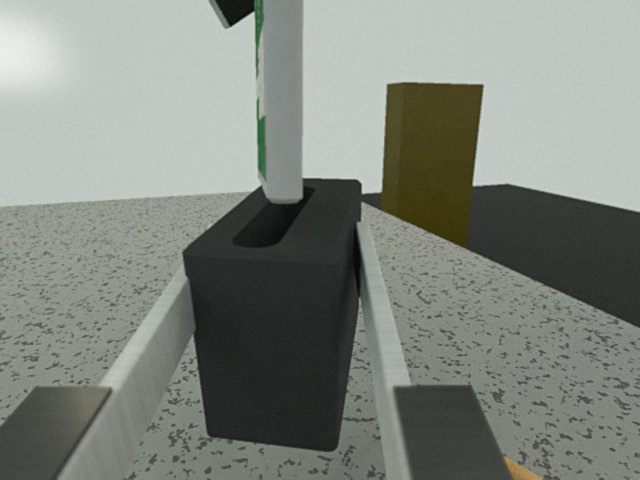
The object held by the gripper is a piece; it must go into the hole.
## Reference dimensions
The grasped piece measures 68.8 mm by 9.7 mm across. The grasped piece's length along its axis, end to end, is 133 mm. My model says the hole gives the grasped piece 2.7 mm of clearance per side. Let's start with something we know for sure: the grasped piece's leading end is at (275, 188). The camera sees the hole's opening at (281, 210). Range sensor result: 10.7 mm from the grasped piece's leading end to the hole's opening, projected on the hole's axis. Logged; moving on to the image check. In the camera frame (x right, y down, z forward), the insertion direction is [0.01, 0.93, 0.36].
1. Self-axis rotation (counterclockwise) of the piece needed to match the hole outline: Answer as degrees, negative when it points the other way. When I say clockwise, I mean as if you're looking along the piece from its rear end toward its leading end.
-20

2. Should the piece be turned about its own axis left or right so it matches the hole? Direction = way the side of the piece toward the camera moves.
left

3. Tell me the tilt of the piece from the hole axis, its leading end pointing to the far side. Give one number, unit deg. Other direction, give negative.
-7

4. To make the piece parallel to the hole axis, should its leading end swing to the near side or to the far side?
far side

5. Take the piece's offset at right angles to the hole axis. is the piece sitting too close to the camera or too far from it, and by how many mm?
too close to the camera, 9.7 mm

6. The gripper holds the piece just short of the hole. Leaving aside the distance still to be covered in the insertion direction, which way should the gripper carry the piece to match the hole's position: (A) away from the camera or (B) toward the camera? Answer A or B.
A

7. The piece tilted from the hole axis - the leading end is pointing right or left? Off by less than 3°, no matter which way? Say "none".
none
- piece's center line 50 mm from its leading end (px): (274, 29)
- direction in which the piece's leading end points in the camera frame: [-0.01, 0.97, 0.23]
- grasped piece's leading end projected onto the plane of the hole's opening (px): (277, 218)
